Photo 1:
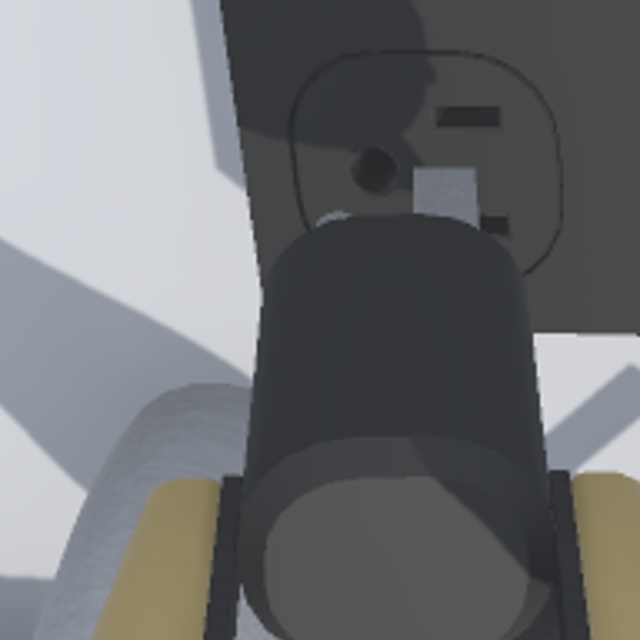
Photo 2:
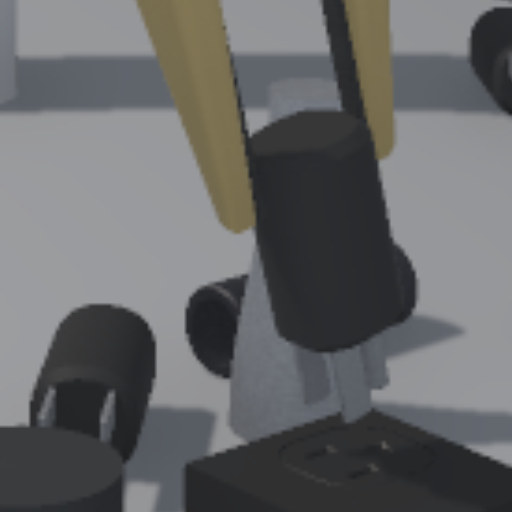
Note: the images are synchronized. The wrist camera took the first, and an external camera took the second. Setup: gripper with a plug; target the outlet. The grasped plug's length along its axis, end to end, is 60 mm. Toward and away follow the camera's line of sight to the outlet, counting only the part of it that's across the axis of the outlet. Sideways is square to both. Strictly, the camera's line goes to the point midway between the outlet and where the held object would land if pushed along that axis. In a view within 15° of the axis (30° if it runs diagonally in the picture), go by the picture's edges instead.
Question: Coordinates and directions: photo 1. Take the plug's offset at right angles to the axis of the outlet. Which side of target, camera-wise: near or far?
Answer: Far.
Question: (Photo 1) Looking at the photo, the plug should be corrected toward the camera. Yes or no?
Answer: Yes
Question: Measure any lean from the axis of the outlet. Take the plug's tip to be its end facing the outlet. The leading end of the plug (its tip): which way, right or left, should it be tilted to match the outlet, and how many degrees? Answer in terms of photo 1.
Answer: Right, 14°
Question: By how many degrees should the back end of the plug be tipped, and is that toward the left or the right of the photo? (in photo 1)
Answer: 14°, toward the left.
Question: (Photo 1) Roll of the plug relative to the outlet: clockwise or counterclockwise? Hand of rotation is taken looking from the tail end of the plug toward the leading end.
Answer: Clockwise
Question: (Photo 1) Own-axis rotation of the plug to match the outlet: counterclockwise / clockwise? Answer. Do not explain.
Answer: Counterclockwise
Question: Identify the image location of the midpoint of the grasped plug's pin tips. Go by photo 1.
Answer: (394, 229)
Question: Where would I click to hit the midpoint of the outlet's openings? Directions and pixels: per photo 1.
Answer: (424, 172)
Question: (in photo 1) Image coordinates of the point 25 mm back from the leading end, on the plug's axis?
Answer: (395, 352)
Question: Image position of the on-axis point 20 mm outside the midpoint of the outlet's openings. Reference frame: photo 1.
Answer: (377, 251)
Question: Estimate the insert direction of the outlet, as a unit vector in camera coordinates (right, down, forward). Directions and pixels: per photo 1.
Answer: [0.25, -0.49, 0.84]
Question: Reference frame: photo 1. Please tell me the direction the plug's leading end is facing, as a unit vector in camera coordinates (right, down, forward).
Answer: [-0.01, -0.53, 0.85]
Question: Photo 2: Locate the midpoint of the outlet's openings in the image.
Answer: (357, 455)
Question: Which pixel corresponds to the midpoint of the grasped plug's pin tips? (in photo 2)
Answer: (357, 397)
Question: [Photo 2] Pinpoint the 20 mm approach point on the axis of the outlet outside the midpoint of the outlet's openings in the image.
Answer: (360, 365)
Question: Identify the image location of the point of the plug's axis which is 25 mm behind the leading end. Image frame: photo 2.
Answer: (335, 290)
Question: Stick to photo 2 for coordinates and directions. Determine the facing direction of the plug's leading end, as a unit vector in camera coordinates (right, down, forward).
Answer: [0.14, 0.84, 0.53]
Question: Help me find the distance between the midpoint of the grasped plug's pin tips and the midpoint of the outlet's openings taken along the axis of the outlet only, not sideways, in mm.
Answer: 13 mm
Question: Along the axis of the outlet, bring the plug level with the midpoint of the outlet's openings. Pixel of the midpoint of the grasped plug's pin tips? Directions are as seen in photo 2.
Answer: (354, 454)
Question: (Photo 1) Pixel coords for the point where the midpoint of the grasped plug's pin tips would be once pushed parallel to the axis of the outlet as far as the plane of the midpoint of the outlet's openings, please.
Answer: (423, 180)
